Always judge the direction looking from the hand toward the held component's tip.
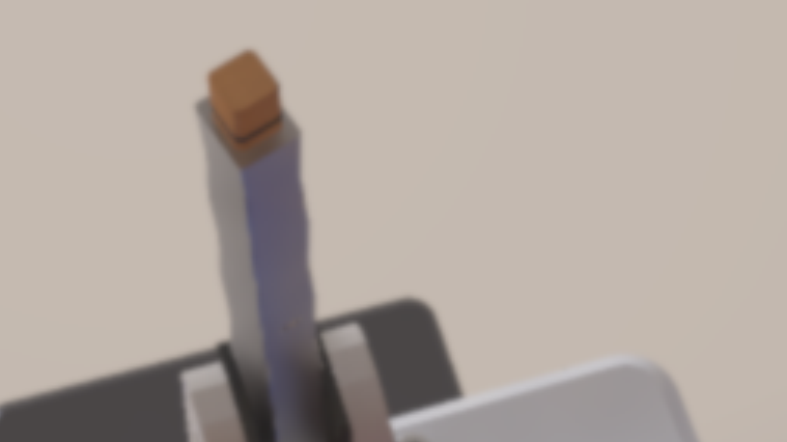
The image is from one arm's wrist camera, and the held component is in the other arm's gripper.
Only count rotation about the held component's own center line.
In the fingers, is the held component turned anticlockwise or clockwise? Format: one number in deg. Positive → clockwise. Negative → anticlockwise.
17
